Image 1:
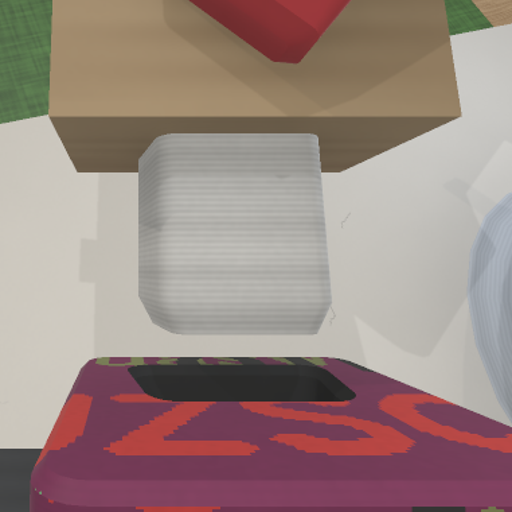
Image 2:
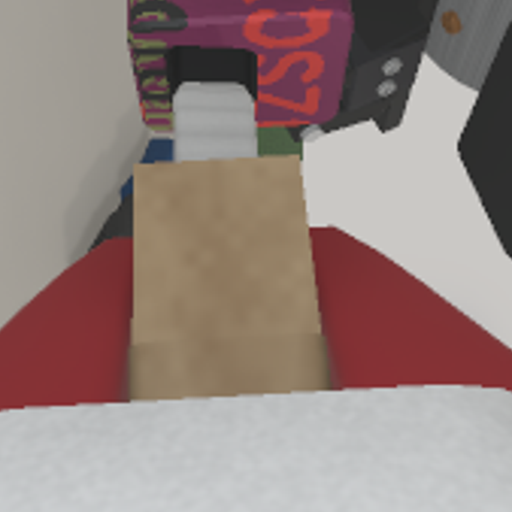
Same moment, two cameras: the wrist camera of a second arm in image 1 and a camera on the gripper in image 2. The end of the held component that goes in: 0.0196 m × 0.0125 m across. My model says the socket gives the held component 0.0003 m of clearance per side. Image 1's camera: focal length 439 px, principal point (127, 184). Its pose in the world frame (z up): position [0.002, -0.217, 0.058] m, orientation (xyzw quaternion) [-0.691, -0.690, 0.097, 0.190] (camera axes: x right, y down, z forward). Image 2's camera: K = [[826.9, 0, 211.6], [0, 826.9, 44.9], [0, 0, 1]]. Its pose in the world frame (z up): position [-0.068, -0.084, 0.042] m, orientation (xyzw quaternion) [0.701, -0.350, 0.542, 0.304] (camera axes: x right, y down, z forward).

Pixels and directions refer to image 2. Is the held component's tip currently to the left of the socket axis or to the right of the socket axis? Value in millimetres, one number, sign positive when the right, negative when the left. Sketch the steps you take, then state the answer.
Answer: Leading end at (213, 108), socket at (212, 82)
Gap along the axis ≈ 5.1 mm
Pushed straight in, it lands at (212, 82)
Its miss has a component of 0.0 px to the left
Scale that way ≈ 5.94 px/mm
Offset = 0.0 / 5.94 = 0.0 mm
=> 0.0
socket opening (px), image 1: (237, 379)
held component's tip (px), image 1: (234, 327)
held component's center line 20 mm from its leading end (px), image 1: (226, 141)
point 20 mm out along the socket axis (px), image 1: (228, 185)
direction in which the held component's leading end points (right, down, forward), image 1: [0.00, 0.98, -0.19]
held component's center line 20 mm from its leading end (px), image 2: (220, 221)
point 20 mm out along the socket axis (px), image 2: (218, 190)
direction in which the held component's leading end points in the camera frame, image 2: [-0.05, -0.81, 0.58]
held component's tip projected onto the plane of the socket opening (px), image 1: (237, 379)
